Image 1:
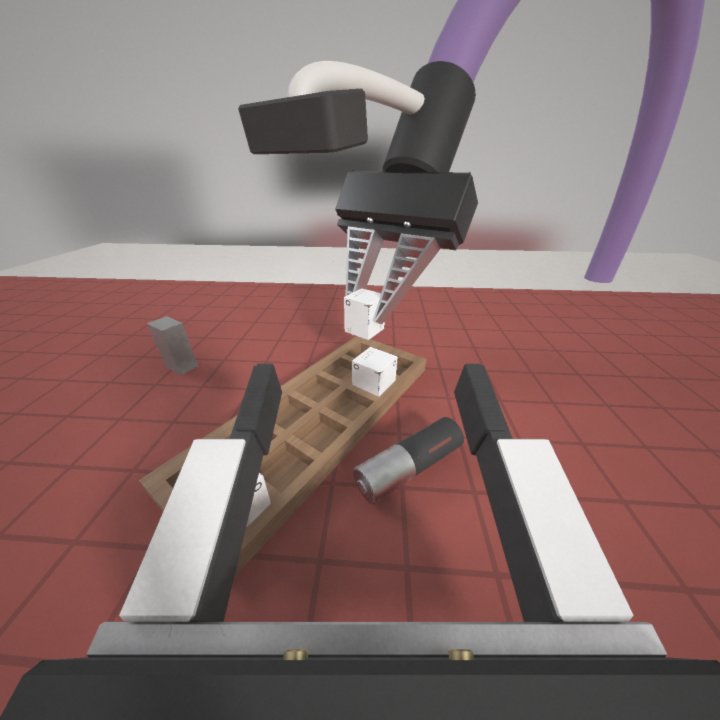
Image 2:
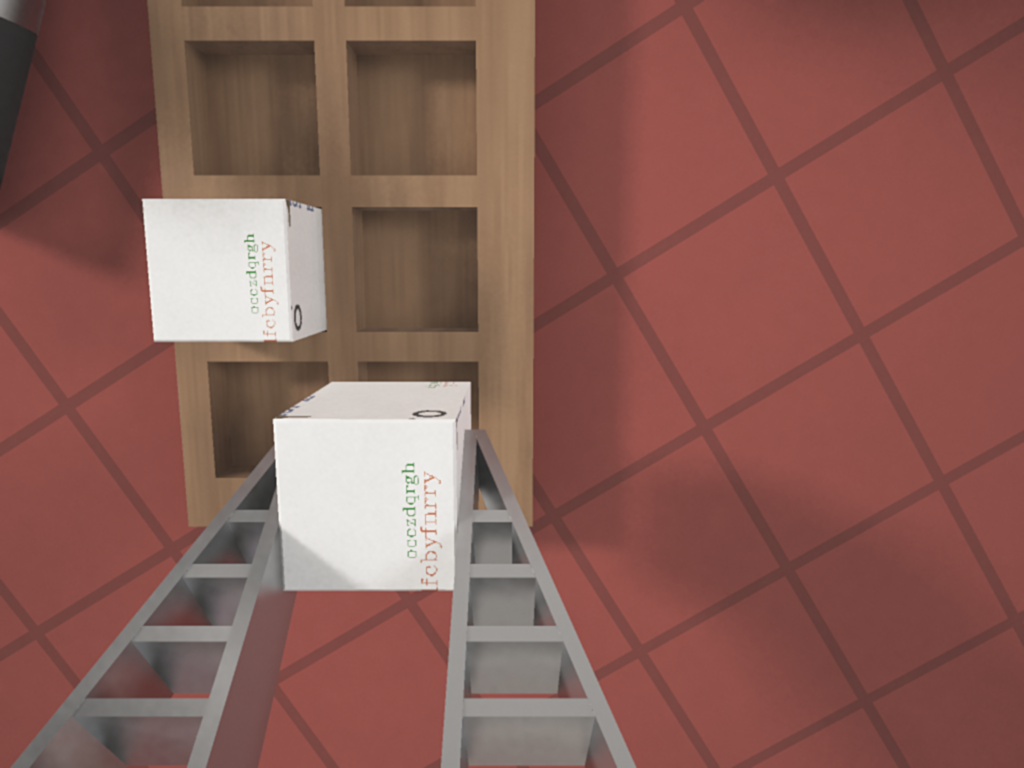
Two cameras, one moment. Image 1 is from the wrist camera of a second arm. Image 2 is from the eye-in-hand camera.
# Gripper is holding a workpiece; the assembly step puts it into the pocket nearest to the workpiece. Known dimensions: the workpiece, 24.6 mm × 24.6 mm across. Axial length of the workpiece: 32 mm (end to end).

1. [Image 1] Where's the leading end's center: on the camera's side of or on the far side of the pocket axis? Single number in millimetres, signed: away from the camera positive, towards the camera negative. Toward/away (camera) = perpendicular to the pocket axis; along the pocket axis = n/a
0
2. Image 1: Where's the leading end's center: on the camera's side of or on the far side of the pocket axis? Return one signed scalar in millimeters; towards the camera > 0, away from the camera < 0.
0
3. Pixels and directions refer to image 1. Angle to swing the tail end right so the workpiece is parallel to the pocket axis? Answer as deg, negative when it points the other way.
0
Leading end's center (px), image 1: (364, 330)
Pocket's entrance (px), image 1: (364, 352)
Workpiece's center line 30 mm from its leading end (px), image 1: (365, 297)
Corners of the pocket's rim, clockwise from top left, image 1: (344, 354), (360, 342), (383, 350), (367, 363)
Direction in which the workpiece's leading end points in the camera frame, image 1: [-0.01, 0.83, 0.56]
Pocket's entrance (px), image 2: (419, 420)
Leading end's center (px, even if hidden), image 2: (403, 448)
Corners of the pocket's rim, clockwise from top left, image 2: (357, 361), (478, 361), (479, 478), (361, 478)
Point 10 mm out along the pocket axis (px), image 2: (412, 431)
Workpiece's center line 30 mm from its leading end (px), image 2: (369, 503)
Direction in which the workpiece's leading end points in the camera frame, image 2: [0.01, -0.17, 0.99]
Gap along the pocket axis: 23 mm
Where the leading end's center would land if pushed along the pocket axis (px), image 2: (419, 421)
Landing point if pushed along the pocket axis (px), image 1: (364, 352)
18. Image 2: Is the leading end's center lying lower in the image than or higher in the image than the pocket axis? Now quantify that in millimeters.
0 mm
